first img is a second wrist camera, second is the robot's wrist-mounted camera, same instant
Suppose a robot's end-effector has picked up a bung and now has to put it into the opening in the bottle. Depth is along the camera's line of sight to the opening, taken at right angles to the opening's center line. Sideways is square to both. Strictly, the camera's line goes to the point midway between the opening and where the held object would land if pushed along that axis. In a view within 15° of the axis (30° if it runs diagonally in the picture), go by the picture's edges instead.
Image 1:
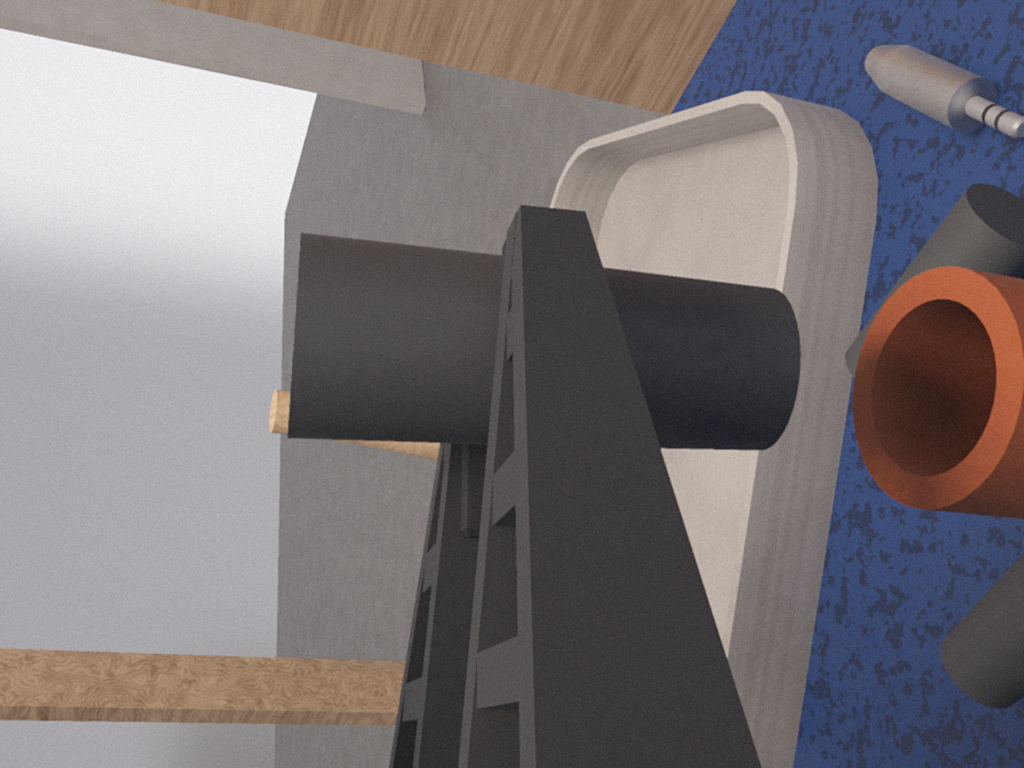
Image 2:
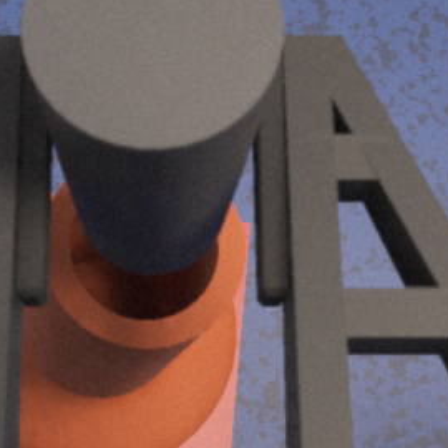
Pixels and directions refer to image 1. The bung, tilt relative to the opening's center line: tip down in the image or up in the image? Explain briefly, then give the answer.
Tip at [763, 369]
30 mm back along its center line: [398, 343]
If it were straight, that would be at [410, 319]
The difference has a component of 25.6 px down in the image
At about 13.36 px/mm, that's 25.6 / 13.36 = 1.9 mm
Its back end leans asin(1.9 / 30) = 4° that way, so its tip points up in the image
=> up
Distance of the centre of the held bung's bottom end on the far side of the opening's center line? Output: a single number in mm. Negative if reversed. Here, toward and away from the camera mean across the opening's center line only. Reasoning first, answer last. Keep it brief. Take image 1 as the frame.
Image 1: tip at [763, 369], opening at [929, 387]
Image 2: tip at [152, 200], opening at [144, 245]
Let g be the gap along the axis, d the offset away from image 1's camera, and s the offset downward in image 1
s ≈ 0.5 mm
In image 1 it looks 12.8 mm out along the axis: 0.77 g + 0.64 d = 12.8
In image 2 it looks -1.4 mm across the axis (right is positive): -0.99 d + 0.13 s = -1.4
Solving: g = 15.4 mm, d = 1.5 mm
=> 1.5
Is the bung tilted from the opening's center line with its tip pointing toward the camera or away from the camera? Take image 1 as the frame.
toward
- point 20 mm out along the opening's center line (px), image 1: [725, 358]
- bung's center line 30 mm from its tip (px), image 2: [152, 74]
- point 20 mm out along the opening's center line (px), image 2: [178, 188]
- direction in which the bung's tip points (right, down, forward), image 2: [0.00, 0.31, 0.95]
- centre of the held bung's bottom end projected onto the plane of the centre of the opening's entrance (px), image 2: [129, 243]
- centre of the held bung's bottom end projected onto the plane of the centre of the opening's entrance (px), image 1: [916, 390]
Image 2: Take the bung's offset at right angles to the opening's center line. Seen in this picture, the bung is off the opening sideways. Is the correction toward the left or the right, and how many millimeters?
Toward the right, 1.4 mm
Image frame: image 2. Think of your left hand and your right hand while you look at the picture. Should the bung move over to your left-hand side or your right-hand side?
It should move over to the right-hand side.
